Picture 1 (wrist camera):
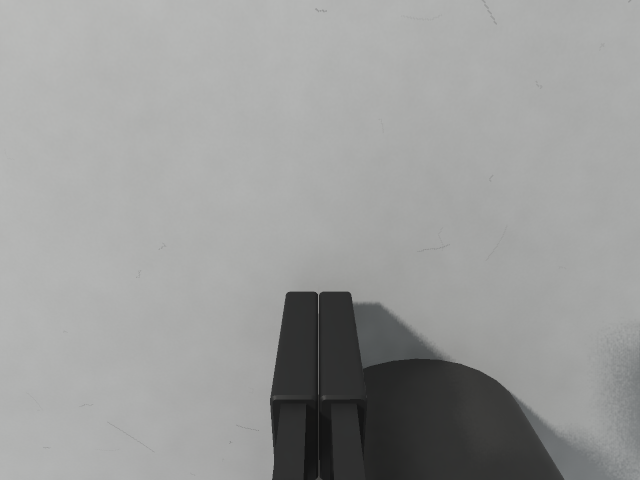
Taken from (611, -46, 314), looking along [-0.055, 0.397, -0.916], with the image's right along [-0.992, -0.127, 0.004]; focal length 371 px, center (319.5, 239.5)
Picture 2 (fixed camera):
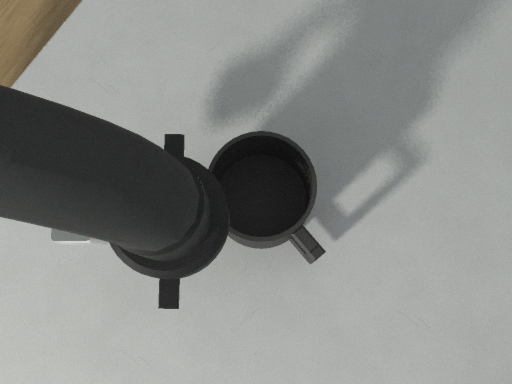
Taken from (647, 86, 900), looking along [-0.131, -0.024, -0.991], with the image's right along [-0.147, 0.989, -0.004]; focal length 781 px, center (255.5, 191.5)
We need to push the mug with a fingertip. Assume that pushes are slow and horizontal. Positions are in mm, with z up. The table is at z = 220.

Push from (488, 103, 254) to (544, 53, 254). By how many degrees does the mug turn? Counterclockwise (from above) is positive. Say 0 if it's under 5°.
44
